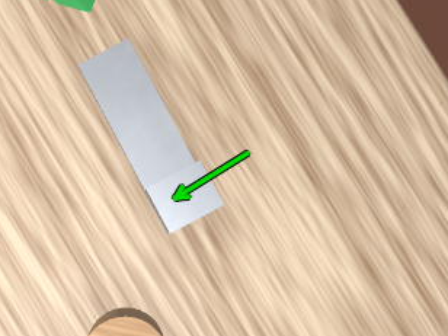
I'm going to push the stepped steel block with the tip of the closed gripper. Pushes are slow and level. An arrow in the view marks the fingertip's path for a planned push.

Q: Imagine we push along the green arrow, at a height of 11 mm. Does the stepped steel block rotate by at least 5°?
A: Yes.

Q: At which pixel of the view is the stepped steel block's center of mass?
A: (159, 157)

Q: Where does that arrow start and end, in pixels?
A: From (247, 153) to (175, 197)
